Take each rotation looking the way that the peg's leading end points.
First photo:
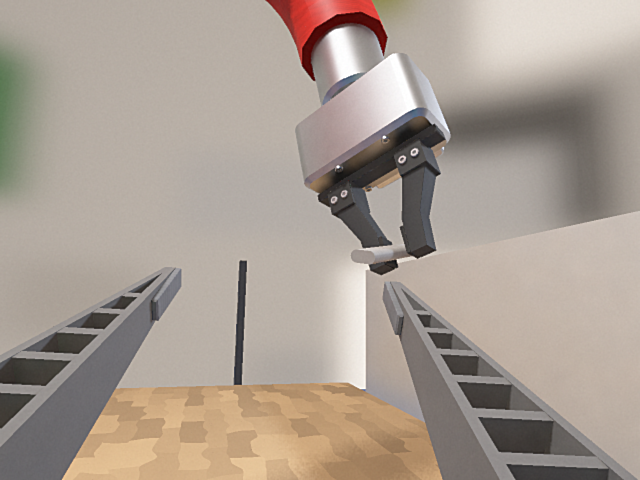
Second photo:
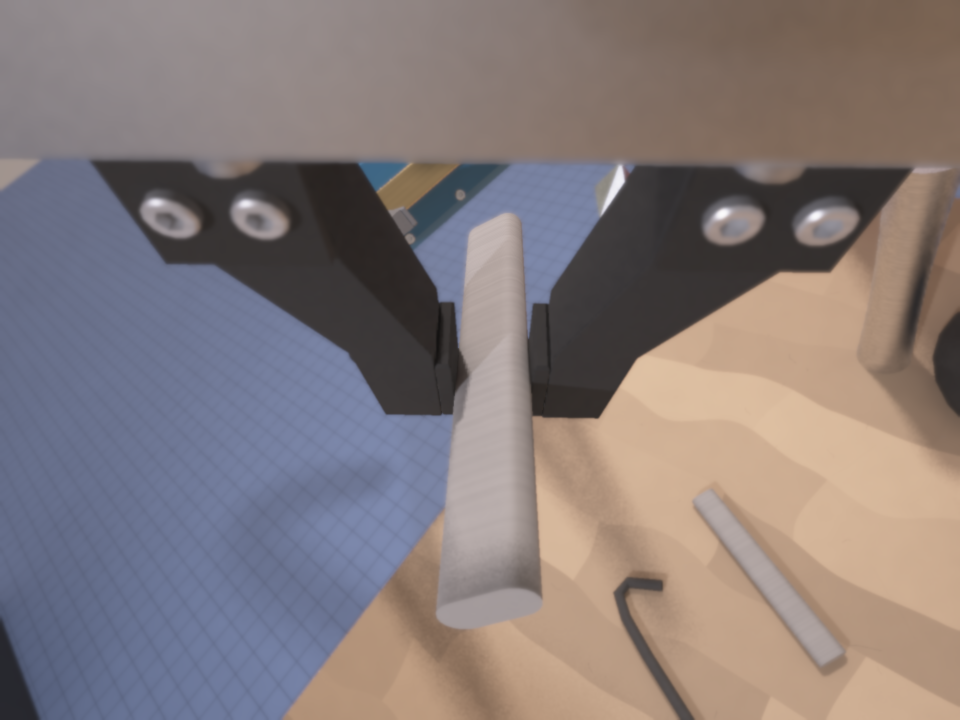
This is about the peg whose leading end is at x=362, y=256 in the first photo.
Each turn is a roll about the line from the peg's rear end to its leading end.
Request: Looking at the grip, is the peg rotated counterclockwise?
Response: Yes
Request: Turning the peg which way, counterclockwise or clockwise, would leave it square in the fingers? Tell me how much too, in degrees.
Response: Clockwise, 30°
